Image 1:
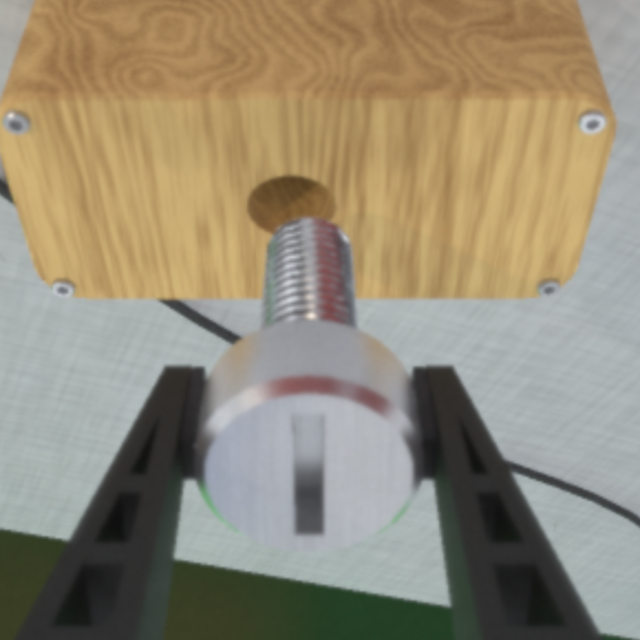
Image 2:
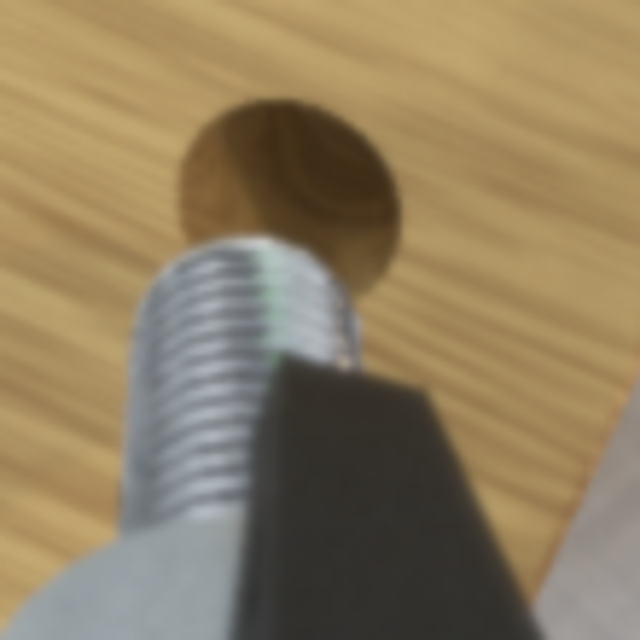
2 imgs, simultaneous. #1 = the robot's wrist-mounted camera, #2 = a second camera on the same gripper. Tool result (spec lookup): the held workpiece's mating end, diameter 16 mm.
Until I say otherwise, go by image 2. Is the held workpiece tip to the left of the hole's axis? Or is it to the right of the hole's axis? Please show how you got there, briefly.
Tip at (245, 330), hole at (287, 209)
Gap along the axis ≈ 13.0 mm
Pushed straight in, it lands at (296, 258)
Its miss has a component of 9.3 px right
Scale that way ≈ 13.22 px/mm
Offset = 9.3 / 13.22 = 0.7 mm
Final answer: Right
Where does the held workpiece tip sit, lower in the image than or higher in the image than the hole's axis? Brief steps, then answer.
Tip at (245, 330), hole at (287, 209)
Gap along the axis ≈ 13.0 mm
Pushed straight in, it lands at (296, 258)
Its miss has a component of 48.0 px toward the bottom of the picture
Scale that way ≈ 12.55 px/mm
Offset = 48.0 / 12.55 = 3.8 mm
Final answer: Lower
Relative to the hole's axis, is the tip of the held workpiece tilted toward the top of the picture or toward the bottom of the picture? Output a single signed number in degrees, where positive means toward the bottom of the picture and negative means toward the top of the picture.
-6
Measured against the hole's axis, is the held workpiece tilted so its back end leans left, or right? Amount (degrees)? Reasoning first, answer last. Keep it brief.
Tip at (245, 330)
10 mm back along its center line: (246, 410)
If it were straight, that would be at (201, 393)
The difference has a component of 43.0 px right
At about 14.68 px/mm, that's 43.0 / 14.68 = 2.9 mm
Its back end leans asin(2.9 / 10) = 17° that way, so its tip points left
Final answer: 17° right
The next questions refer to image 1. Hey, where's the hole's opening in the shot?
(291, 207)
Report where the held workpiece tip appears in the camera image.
(308, 252)
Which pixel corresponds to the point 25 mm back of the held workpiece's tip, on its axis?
(308, 333)
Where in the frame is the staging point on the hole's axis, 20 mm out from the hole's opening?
(289, 288)
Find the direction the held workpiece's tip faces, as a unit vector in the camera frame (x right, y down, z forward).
[0.00, -0.45, 0.89]
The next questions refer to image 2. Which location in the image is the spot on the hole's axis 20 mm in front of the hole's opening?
(204, 320)
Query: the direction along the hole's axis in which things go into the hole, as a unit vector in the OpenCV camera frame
[0.29, -0.34, 0.89]
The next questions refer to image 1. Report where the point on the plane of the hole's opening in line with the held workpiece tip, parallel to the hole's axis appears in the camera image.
(309, 200)
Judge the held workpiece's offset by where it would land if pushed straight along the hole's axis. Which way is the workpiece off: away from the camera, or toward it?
toward
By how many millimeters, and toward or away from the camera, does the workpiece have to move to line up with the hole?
1.9 mm away from the camera.
